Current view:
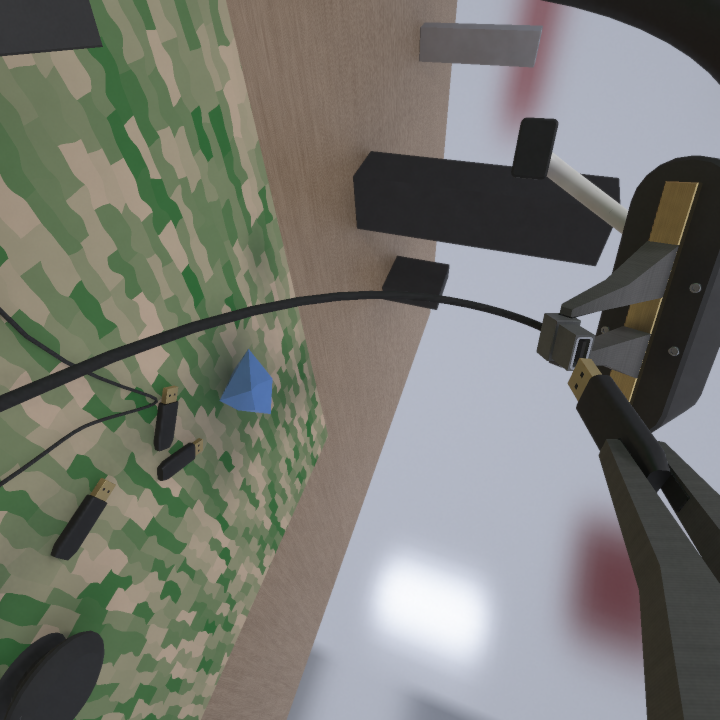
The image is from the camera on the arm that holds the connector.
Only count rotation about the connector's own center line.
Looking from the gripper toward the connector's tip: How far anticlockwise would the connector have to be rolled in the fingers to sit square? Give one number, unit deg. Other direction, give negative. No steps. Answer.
3
